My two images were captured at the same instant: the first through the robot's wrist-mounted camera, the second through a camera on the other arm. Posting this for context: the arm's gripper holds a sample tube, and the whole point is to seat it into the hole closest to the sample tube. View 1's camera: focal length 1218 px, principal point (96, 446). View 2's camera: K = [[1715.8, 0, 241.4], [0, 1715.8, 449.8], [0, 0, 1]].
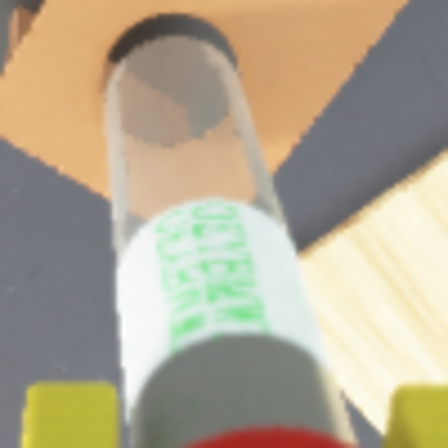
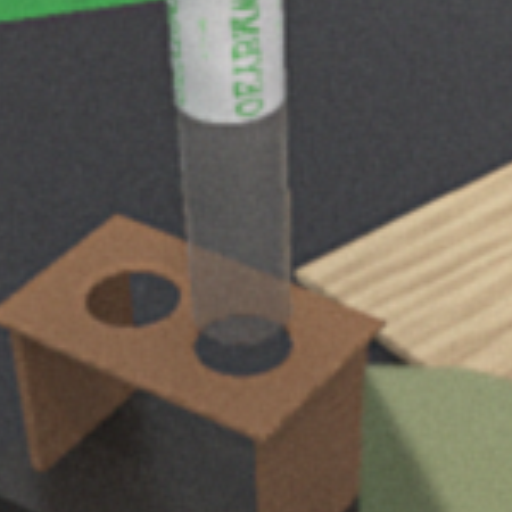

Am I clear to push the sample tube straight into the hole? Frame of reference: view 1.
Yes. It's lined up and straight, so slide it straight in.
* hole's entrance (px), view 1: (170, 84)
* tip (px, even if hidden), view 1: (172, 102)
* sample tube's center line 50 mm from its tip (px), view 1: (207, 279)
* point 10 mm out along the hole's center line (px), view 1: (176, 111)
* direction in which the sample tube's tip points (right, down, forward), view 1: [-0.03, -0.61, 0.79]
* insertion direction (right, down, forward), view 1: [-0.03, -0.61, 0.79]
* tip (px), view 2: (242, 316)
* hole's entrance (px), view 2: (243, 341)
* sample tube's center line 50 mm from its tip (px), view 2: (230, 96)
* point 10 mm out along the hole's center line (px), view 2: (241, 301)
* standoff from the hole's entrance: 6 mm
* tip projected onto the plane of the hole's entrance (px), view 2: (243, 341)
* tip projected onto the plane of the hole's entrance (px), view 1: (169, 85)
